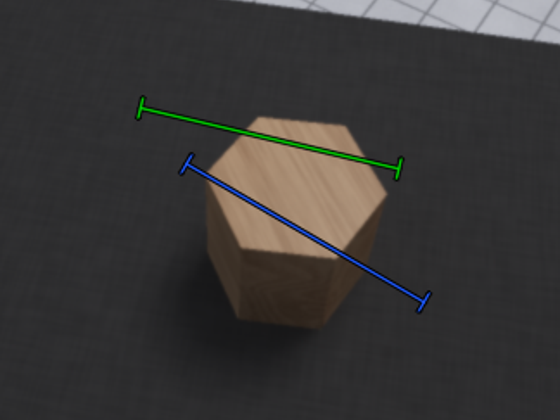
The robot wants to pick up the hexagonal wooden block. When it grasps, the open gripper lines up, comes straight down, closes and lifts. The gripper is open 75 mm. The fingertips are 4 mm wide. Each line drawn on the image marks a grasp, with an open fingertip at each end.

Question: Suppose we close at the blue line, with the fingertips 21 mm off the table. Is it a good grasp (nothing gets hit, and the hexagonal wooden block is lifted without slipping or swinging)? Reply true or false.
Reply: true
